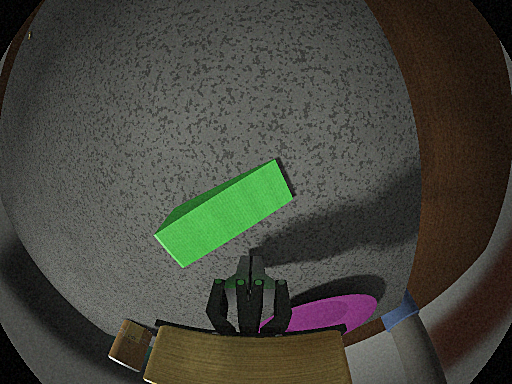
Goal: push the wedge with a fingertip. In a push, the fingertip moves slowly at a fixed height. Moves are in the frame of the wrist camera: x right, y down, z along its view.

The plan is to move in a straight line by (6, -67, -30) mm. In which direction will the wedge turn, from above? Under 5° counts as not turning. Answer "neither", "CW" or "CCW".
CCW
